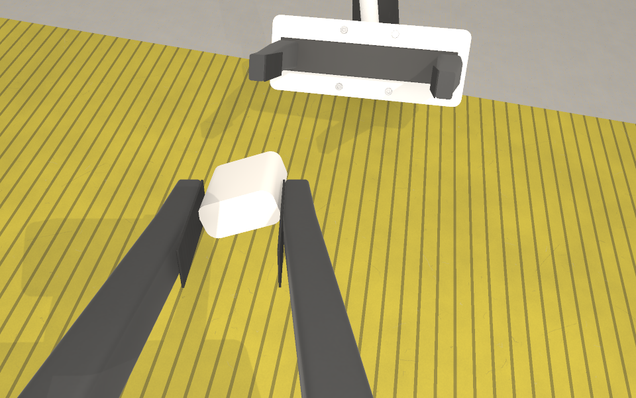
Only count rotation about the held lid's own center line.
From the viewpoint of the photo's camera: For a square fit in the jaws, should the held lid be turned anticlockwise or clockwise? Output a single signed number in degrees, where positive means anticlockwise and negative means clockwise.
-18.6
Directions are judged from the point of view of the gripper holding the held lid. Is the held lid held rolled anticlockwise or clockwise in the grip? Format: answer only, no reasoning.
Anticlockwise
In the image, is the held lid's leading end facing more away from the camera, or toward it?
Away
